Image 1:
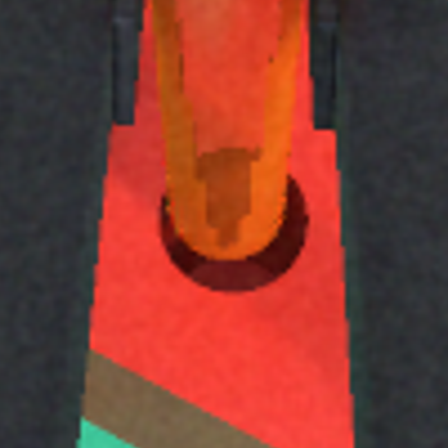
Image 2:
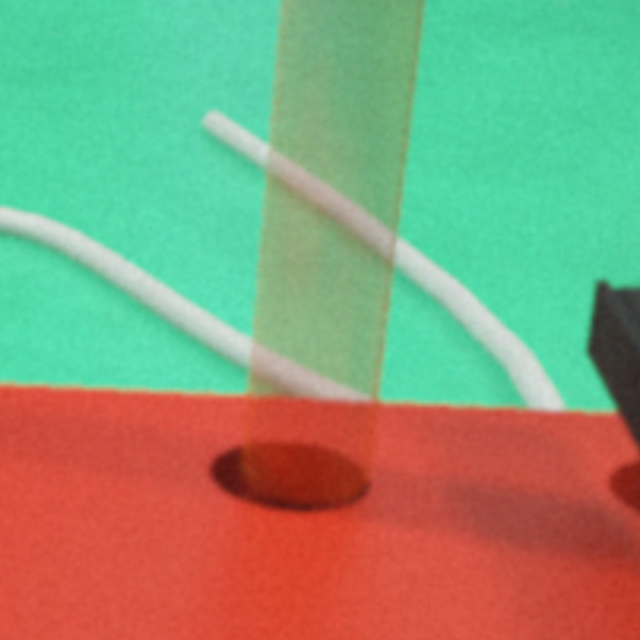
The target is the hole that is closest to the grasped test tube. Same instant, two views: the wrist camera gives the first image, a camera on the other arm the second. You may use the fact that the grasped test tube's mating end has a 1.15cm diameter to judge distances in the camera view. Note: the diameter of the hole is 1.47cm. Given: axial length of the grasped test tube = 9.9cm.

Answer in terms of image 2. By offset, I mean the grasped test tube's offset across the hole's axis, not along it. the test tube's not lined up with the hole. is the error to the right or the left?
to the right

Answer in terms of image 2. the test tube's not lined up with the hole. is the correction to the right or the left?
to the left

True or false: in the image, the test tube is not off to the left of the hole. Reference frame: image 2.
True

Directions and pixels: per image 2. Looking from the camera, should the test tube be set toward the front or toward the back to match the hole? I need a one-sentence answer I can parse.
It should be set toward the back.

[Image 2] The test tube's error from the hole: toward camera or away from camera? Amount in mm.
Toward camera, 0.8 mm.

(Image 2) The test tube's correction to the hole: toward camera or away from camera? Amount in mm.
Away from camera, 0.8 mm.
